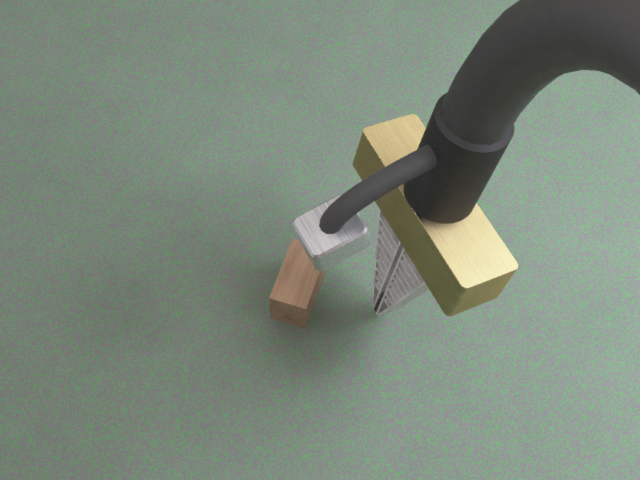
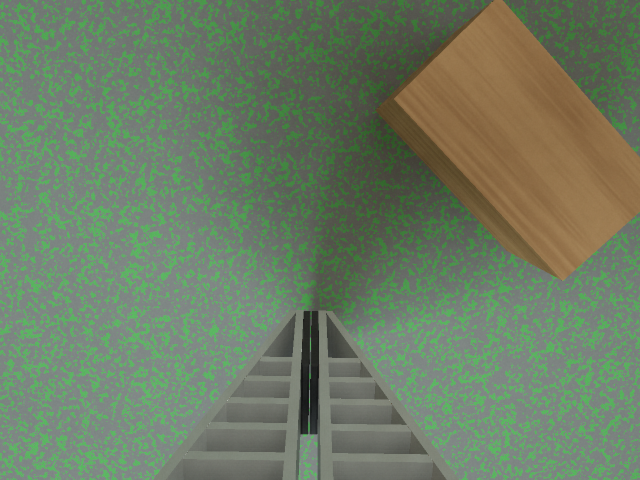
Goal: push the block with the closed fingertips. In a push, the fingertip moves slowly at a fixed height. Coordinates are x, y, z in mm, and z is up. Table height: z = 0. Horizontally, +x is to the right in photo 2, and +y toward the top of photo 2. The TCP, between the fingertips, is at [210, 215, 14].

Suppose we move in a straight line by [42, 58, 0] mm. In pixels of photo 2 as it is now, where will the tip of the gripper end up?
[480, 111]

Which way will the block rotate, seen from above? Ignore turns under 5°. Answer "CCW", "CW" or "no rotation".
CW

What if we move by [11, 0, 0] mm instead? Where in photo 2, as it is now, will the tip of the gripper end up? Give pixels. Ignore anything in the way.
[354, 341]

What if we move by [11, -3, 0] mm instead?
[353, 353]

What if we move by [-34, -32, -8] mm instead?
[188, 442]

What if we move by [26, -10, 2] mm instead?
[411, 382]
